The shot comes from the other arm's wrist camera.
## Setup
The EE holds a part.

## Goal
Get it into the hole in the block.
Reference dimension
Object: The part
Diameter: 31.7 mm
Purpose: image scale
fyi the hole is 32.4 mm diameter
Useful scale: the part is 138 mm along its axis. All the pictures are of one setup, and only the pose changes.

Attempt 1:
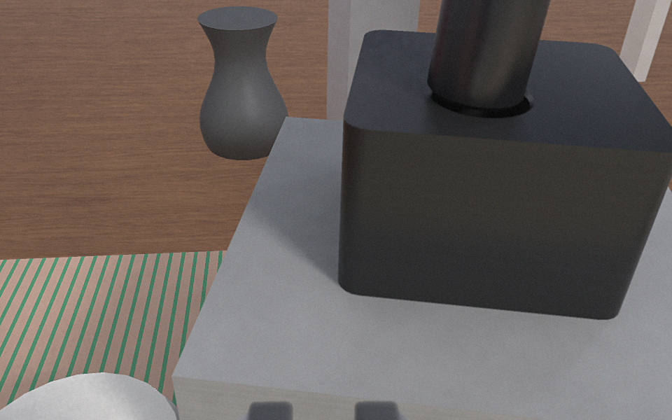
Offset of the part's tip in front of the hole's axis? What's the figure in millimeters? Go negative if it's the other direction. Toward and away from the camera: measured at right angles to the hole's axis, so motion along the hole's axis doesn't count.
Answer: 1
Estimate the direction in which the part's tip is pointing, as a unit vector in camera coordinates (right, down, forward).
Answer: [-0.09, 0.83, 0.55]
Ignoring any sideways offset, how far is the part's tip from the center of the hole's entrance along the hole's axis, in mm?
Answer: 1 mm

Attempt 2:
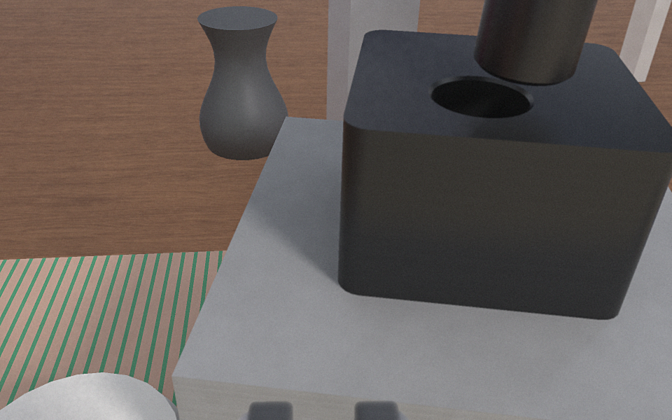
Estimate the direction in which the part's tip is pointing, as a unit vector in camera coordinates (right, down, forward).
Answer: [-0.06, 0.80, 0.60]
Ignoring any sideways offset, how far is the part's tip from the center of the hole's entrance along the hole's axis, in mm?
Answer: 11 mm

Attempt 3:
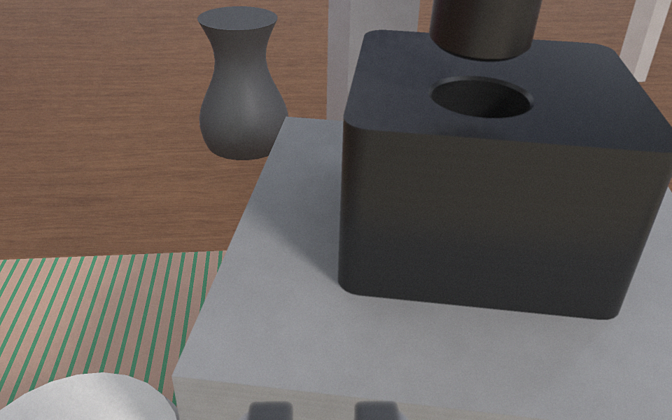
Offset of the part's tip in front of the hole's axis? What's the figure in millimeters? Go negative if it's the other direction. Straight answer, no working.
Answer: 2
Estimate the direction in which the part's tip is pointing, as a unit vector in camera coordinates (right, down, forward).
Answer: [-0.03, 0.78, 0.63]
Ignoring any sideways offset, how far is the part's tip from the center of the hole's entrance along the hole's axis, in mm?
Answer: 18 mm

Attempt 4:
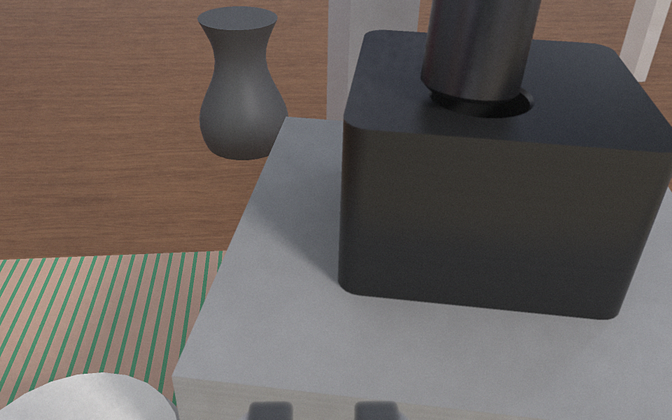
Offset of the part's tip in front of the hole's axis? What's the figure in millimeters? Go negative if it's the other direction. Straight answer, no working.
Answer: 5
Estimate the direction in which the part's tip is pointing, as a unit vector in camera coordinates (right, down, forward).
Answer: [-0.08, 0.87, 0.49]
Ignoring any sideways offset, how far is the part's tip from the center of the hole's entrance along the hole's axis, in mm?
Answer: 4 mm
